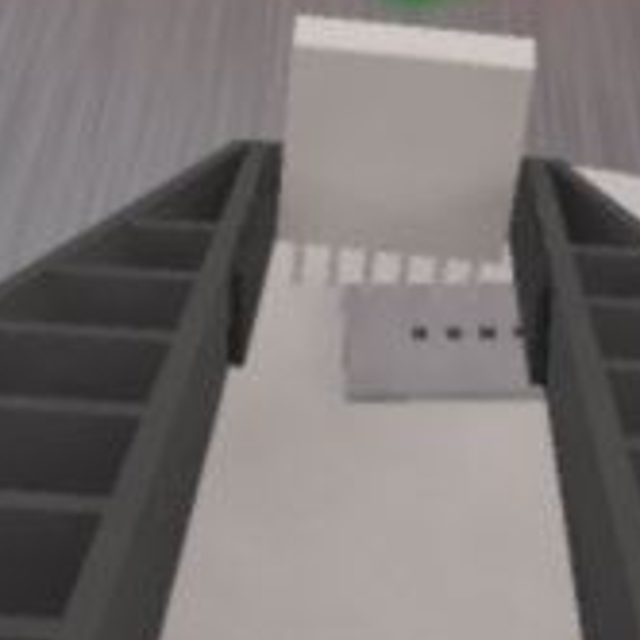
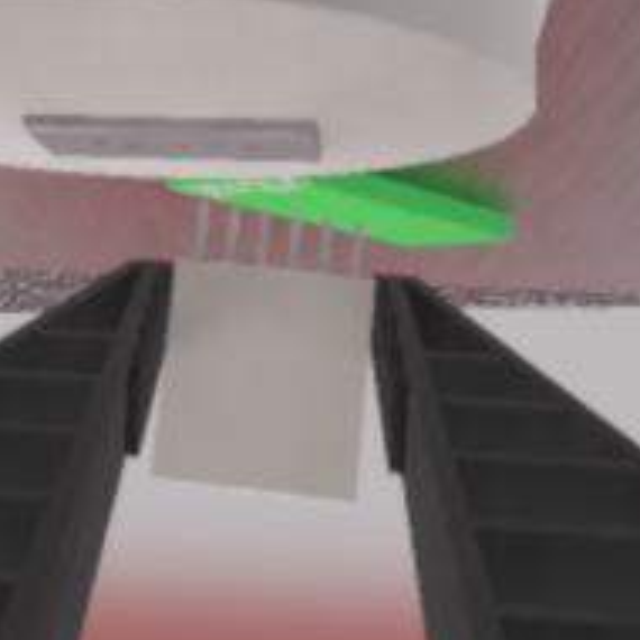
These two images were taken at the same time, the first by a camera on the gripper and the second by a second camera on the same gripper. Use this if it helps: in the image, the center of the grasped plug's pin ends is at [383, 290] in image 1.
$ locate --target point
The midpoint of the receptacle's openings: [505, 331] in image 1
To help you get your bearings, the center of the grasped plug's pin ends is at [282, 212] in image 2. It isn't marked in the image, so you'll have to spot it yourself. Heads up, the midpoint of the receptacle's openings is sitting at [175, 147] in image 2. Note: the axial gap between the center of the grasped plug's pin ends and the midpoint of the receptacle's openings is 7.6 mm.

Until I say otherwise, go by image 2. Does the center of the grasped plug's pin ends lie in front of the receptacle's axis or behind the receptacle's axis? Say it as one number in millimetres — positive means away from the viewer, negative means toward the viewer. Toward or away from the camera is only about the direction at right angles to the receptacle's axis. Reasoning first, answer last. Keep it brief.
Image 2: leading end at [282, 212], receptacle at [175, 147]
Image 1: leading end at [383, 290], receptacle at [505, 331]
Let g be the gap along the axis, d the offset away from image 2's camera, and s the offset to the right in image 2
s ≈ 12.5 mm
In image 2 it looks 6.7 mm out along the axis: 0.98 g + 0.2 d - 0.01 s = 6.7
In image 1 it looks 2.7 mm out along the axis: 0.73 g + 0.68 d - 0.03 s = 2.7
Solving: g = 7.7 mm, d = -3.8 mm
So: -3.8

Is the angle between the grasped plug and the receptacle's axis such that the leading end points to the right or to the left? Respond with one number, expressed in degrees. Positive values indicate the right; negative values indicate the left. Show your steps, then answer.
Leading end at [282, 212]
30 mm back along its center line: [252, 486]
If it were straight, that would be at [272, 488]
The difference has a component of 20.0 px to the left
At about 9.3 px/mm, that's 20.0 / 9.3 = 2.2 mm
Its back end leans asin(2.2 / 30) = 4° that way, so its leading end points to the right
So: 4

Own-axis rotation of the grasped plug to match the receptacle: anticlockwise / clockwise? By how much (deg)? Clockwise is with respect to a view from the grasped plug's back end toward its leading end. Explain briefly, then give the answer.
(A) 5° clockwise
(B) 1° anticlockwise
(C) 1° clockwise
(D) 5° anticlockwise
Across its leading end, its midline runs from [200, 202] to [364, 221]
Matched to the receptacle, that would run from [200, 204] to [364, 220]
So it's rolled about 5° clockwise
So: D

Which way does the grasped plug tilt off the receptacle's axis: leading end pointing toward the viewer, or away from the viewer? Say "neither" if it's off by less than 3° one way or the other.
neither

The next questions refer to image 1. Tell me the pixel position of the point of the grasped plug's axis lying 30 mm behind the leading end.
[413, 46]

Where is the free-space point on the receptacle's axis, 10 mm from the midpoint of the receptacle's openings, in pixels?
[510, 256]

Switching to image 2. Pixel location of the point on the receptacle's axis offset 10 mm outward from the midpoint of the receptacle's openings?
[171, 232]

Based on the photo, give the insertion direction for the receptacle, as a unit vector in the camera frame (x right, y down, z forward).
[0.05, -0.96, 0.26]

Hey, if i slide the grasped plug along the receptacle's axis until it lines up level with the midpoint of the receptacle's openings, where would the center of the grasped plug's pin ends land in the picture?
[284, 145]

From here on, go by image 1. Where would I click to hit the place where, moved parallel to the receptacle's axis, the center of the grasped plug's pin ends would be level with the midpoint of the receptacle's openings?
[382, 348]
